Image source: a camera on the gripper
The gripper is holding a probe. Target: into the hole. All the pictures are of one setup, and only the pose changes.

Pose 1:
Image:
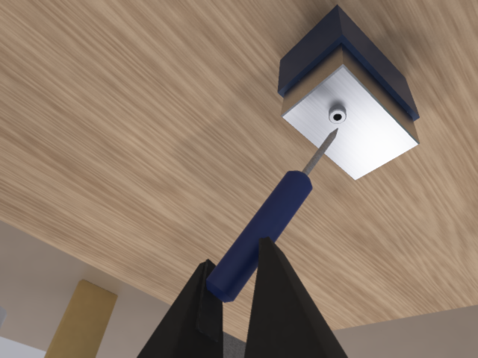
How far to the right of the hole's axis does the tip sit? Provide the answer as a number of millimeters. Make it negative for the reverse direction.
0.0
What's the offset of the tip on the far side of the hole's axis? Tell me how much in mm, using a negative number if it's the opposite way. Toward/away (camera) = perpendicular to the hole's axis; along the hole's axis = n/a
0.0
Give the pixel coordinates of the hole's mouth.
(337, 117)

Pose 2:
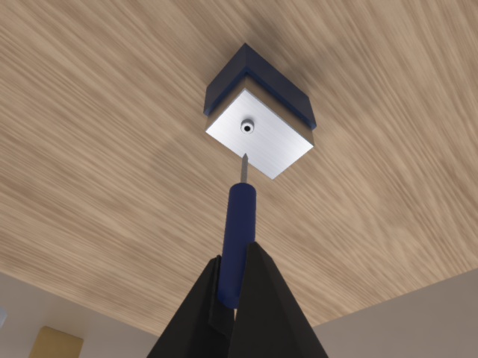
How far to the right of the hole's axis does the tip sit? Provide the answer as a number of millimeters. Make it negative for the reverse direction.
0.0
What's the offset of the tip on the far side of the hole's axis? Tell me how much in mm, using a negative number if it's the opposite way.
0.0
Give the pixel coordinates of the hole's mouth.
(247, 128)

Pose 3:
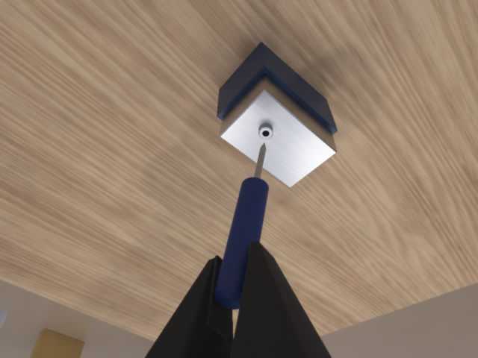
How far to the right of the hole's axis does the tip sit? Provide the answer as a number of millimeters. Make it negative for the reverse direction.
-0.7
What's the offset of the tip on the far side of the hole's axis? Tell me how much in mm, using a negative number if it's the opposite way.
-1.7
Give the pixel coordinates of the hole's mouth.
(265, 133)

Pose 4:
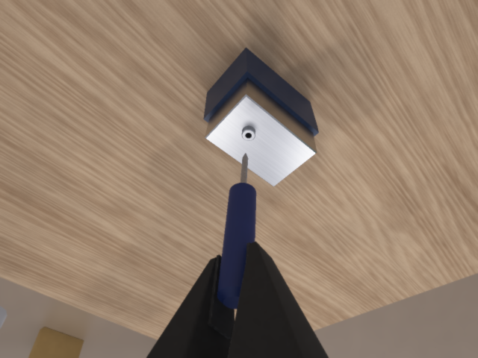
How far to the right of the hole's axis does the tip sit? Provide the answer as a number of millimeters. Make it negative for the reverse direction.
-0.8
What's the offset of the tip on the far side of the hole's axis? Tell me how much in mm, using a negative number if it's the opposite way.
-1.1
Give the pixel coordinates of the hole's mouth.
(248, 135)

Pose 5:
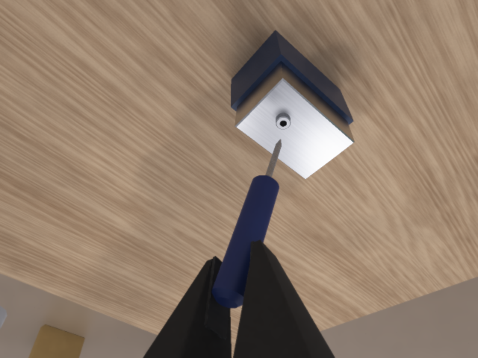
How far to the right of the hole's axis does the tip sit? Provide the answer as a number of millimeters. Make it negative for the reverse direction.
-1.8
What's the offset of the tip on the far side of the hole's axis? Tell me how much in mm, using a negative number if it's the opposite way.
0.2
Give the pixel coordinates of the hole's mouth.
(283, 123)
